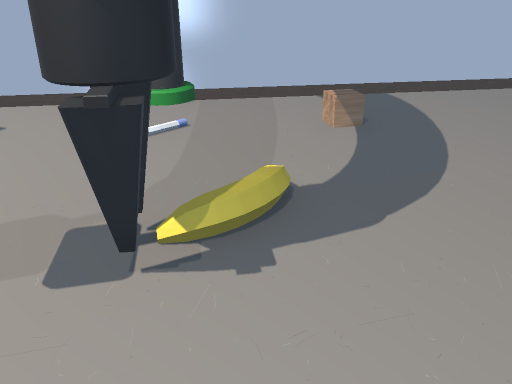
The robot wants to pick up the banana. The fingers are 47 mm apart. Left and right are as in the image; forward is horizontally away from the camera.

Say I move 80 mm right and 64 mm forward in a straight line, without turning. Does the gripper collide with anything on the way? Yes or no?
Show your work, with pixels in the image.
Path of the gripper's tip: [132, 230] to [261, 188]
Height above the table: 15 mm to 15 mm
After 59 mm, a finger hits the banana at [208, 219].
Answer: Yes
